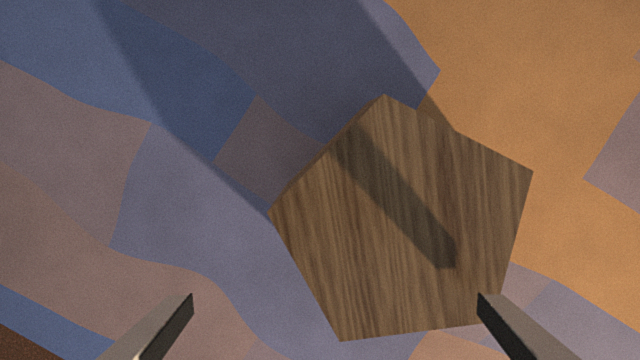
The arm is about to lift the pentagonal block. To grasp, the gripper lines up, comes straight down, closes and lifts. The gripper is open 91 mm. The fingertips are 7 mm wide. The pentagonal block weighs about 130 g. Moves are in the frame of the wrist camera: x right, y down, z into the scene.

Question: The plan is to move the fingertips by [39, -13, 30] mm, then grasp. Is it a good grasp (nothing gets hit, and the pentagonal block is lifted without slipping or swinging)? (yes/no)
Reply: no
